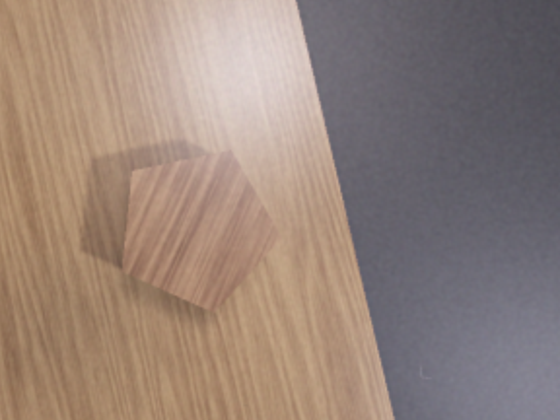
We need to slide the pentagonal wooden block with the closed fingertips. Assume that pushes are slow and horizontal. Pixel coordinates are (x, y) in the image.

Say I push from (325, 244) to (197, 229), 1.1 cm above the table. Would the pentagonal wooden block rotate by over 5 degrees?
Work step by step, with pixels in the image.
In the image, it goes mostly left.
The center of mass is at (195, 229).
The push's line passes through the center of mass.
Pushing left, through the center of mass, slides it with almost no turn.
Answer: No.
